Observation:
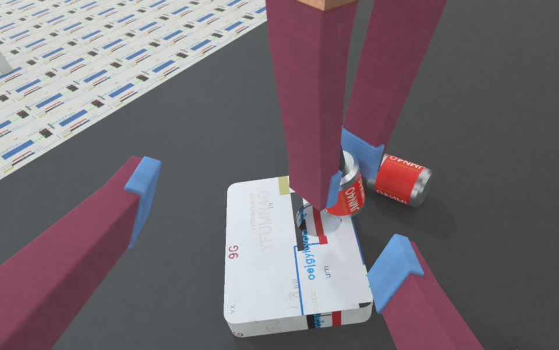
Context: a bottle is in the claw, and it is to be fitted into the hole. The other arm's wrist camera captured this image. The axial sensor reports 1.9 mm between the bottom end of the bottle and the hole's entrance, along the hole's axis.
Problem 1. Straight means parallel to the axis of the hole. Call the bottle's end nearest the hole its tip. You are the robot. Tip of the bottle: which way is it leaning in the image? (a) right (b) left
a
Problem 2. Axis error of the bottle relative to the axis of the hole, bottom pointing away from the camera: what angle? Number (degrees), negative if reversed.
4
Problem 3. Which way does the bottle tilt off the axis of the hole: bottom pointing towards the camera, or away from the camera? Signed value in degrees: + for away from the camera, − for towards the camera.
4
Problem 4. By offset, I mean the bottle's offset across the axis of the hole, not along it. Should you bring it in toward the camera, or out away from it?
In toward the camera
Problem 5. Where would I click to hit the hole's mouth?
x=318, y=217
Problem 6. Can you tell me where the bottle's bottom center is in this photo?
x=344, y=202
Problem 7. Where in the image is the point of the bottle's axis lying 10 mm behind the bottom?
x=341, y=192
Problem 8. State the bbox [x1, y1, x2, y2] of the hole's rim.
[296, 200, 341, 236]
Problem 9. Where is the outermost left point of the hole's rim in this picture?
x=296, y=218
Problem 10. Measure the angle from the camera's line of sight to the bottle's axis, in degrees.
36°
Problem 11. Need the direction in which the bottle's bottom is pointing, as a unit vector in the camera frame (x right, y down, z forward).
[0.28, 0.63, 0.73]
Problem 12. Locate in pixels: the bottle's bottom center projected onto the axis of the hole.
x=318, y=215
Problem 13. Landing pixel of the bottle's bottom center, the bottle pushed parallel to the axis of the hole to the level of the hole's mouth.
x=343, y=204
